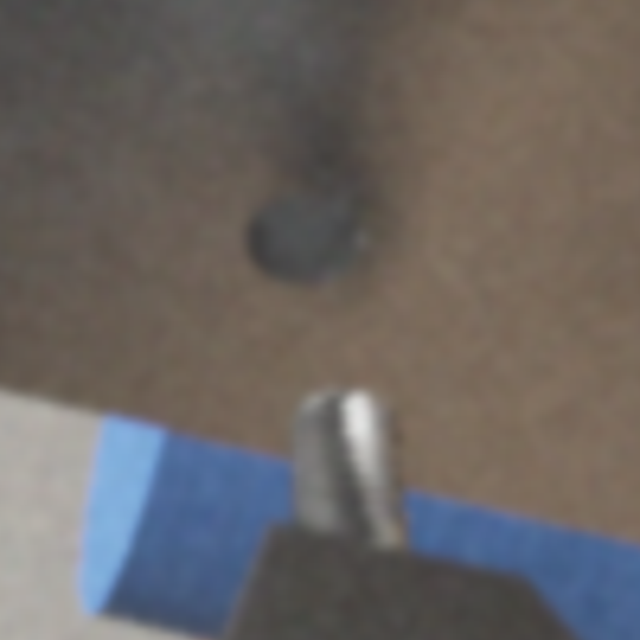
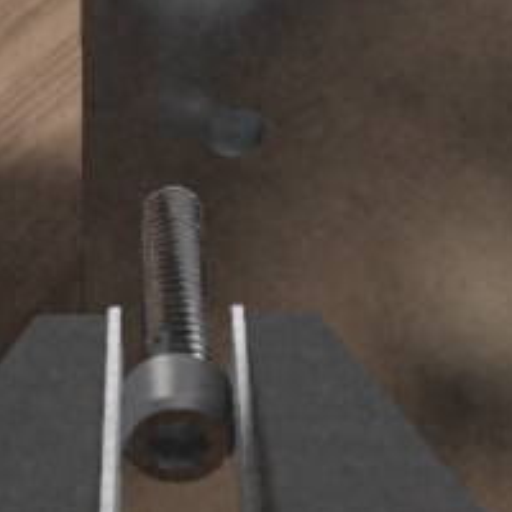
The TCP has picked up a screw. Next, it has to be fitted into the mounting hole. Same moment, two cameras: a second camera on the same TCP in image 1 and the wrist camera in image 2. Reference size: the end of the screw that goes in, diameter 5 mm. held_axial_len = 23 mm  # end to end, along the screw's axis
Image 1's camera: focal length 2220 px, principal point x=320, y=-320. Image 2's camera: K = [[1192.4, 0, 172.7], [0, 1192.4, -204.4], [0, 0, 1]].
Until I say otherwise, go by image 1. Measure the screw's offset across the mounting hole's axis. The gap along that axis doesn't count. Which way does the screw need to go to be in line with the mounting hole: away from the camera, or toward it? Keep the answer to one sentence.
It needs to go toward the camera.
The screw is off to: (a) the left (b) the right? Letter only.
b
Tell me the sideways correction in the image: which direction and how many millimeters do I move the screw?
Left, 2 mm
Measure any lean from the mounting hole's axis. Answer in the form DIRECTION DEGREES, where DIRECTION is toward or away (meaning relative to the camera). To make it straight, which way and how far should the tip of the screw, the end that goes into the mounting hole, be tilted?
toward 4.2
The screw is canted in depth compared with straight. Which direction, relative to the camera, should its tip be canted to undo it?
Toward the camera
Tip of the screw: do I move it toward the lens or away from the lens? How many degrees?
Toward the lens, 4.2°
